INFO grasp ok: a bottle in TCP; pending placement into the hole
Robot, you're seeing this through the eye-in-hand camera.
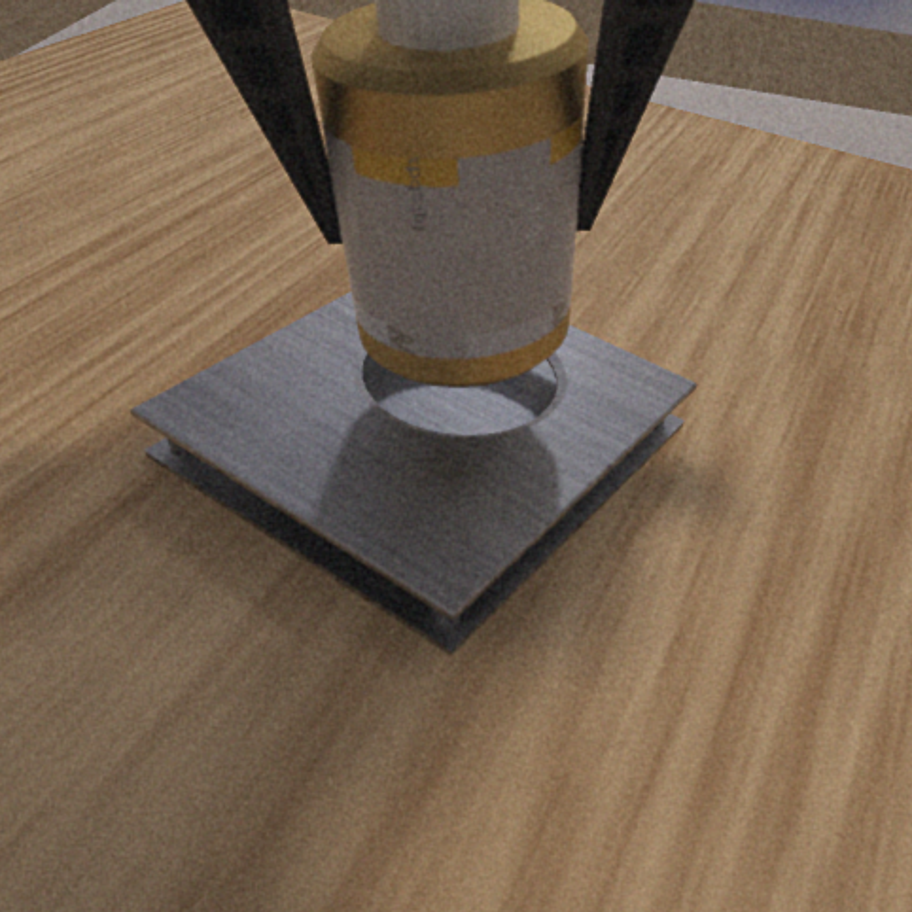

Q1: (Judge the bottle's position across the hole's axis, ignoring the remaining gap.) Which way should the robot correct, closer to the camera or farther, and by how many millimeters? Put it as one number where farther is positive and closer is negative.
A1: +8.0 mm

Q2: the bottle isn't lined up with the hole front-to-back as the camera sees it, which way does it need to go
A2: back, away from the camera

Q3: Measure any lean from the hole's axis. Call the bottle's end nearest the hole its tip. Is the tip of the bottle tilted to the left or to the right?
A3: The tip is tilted to the right.

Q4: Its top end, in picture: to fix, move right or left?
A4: right
